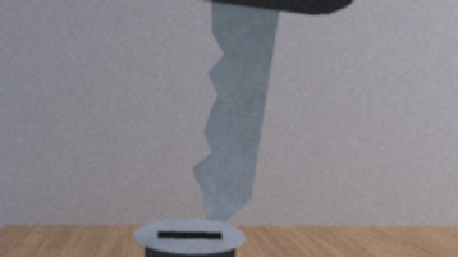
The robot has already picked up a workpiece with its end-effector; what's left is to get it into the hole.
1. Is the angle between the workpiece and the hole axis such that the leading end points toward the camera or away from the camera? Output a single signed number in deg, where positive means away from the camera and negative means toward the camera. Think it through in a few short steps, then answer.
Leading end at (215, 217)
20 mm back along its center line: (240, 36)
If it were straight, that would be at (223, 35)
The difference has a component of 0.1 px away from the camera
At about 0.79 px/mm, that's 0.1 / 0.79 = 0.1 mm
Its back end leans asin(0.1 / 20) = 0° that way
Answer: 0
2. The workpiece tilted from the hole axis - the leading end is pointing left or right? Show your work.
Leading end at (215, 217)
20 mm back along its center line: (240, 36)
If it were straight, that would be at (223, 35)
The difference has a component of 17.1 px right
At about 9.4 px/mm, that's 17.1 / 9.4 = 1.8 mm
Its back end leans asin(1.8 / 20) = 5° that way, so its leading end points left
Answer: left
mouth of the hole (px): (189, 235)
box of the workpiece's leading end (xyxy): [206, 213, 226, 221]
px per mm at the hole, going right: 8.5
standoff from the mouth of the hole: 2.2 mm
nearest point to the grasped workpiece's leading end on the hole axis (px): (190, 217)
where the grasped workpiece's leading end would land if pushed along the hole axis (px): (215, 235)
